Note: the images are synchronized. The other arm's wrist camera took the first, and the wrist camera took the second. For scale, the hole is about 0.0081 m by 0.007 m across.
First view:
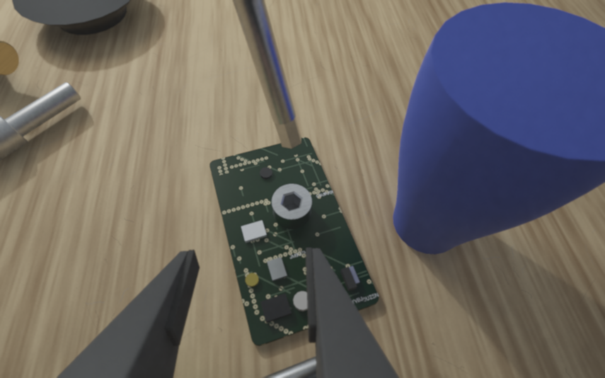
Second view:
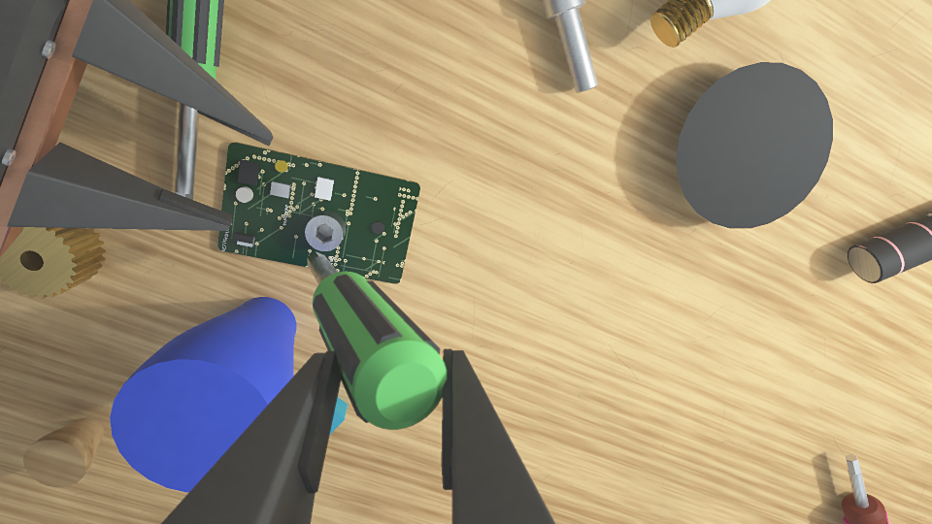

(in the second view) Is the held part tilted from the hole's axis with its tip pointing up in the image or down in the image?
down

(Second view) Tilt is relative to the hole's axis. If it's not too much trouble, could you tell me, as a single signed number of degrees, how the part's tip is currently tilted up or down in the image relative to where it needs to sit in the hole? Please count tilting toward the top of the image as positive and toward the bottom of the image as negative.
-4°
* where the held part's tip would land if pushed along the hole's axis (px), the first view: [292, 193]
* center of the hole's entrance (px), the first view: [291, 201]
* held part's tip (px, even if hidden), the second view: [316, 260]
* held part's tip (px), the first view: [292, 142]
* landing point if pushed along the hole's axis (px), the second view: [330, 238]
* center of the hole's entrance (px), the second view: [323, 233]

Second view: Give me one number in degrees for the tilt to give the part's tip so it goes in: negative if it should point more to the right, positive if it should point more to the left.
-19°
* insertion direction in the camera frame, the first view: [-0.02, 0.51, 0.86]
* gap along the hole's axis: 33.8 mm
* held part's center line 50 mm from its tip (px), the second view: [340, 295]
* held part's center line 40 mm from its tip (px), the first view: [253, 16]
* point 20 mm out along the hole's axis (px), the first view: [291, 174]
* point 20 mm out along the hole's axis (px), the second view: [315, 245]

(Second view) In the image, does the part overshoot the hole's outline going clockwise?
No.

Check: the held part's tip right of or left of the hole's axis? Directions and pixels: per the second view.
right

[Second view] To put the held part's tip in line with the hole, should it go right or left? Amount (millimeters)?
left, 2.7 mm

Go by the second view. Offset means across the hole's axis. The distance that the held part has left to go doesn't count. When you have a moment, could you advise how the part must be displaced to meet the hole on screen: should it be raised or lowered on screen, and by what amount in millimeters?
Raised, 2.2 mm
